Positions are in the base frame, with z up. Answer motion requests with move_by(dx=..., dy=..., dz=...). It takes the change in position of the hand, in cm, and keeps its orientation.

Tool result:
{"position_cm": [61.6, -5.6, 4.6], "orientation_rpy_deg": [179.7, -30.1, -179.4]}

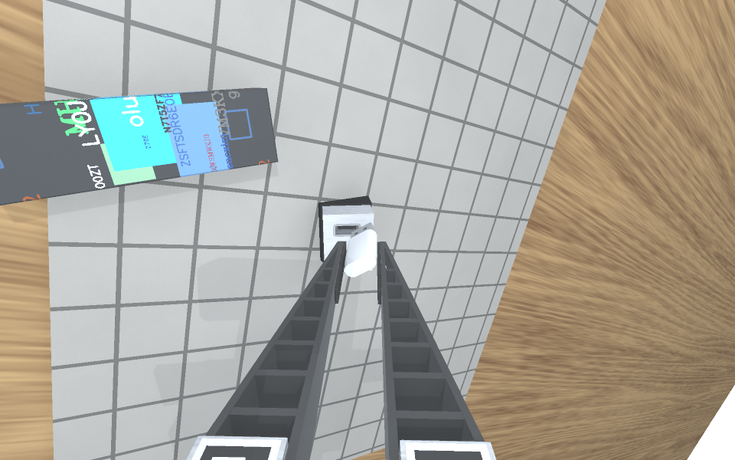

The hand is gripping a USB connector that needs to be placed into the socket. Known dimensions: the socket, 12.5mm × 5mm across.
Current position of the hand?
[61.6, -5.6, 4.6]
